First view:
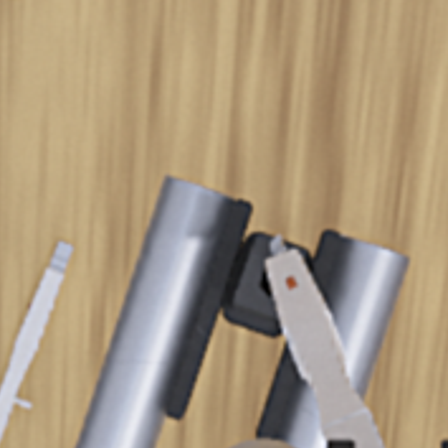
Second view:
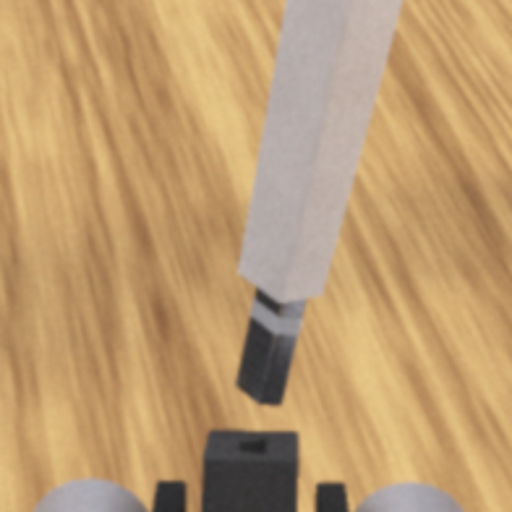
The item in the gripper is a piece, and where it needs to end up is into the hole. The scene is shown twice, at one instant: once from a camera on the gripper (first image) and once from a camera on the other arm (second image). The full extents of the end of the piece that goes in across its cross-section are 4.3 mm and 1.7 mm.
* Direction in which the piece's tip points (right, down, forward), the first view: [-0.21, -0.31, 0.93]
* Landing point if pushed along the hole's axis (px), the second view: (254, 435)
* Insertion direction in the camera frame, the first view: [-0.15, 0.04, 0.99]
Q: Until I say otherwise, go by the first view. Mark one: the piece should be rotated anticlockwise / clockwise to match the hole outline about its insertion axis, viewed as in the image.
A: clockwise
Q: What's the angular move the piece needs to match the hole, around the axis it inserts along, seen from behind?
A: 42 degrees clockwise
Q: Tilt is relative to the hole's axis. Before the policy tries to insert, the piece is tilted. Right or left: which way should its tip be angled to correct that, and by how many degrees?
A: Right, 4 degrees
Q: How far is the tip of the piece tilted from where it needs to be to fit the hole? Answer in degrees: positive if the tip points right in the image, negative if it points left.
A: -4°
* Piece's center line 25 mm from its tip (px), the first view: (304, 314)
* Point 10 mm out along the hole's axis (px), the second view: (254, 303)
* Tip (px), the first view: (279, 252)
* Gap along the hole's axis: 3.1 mm
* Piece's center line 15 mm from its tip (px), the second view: (298, 203)
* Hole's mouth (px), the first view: (270, 276)
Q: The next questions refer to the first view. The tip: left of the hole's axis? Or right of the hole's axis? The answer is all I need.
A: Right
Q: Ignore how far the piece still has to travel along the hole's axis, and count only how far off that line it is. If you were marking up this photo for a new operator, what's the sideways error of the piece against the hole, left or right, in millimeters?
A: Right, 1.0 mm
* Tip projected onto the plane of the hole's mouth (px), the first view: (278, 254)
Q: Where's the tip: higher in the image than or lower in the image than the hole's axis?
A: Higher
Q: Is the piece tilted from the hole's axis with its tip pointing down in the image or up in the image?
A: Up
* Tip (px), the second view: (255, 393)
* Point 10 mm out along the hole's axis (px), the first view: (273, 270)
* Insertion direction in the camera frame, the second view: [-0.02, 0.98, 0.18]
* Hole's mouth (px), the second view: (252, 445)
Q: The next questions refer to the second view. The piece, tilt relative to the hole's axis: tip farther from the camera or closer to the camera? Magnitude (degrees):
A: 19 degrees farther
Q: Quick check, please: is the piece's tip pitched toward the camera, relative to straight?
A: No
